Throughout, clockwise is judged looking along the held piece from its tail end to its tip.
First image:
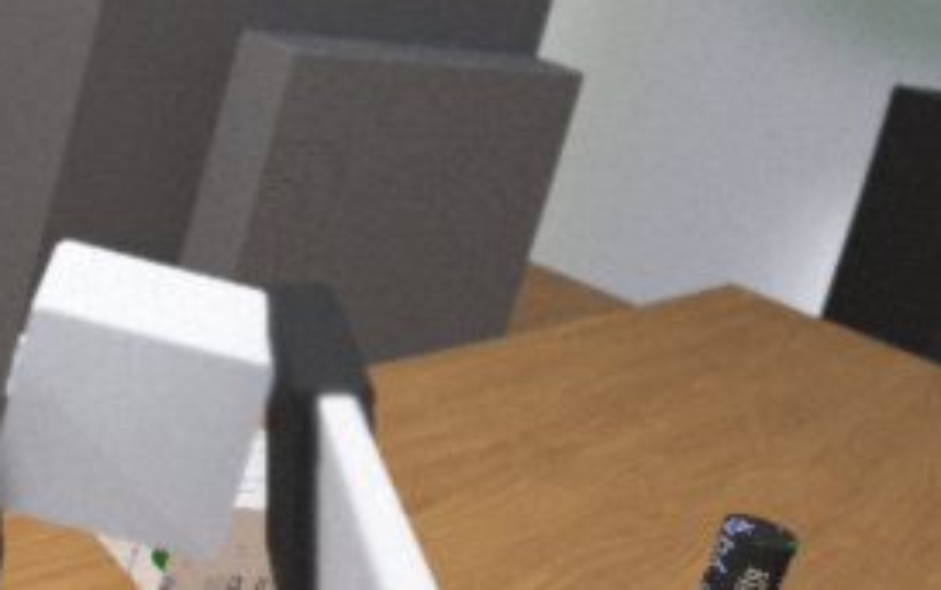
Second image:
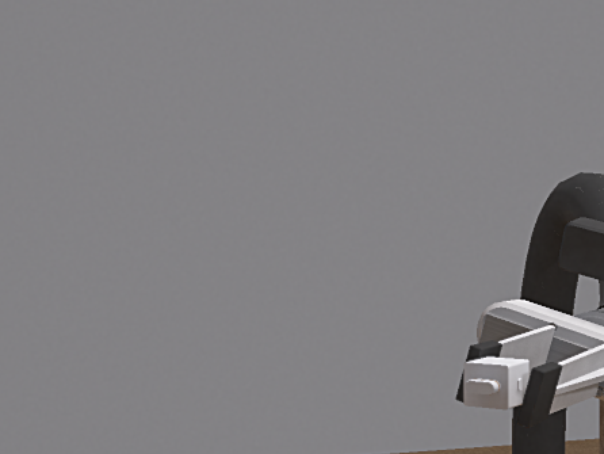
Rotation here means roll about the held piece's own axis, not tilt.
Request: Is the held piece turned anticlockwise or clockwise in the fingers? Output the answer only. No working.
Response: clockwise
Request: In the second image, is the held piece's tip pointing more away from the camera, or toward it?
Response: toward
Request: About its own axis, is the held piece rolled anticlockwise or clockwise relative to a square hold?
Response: clockwise
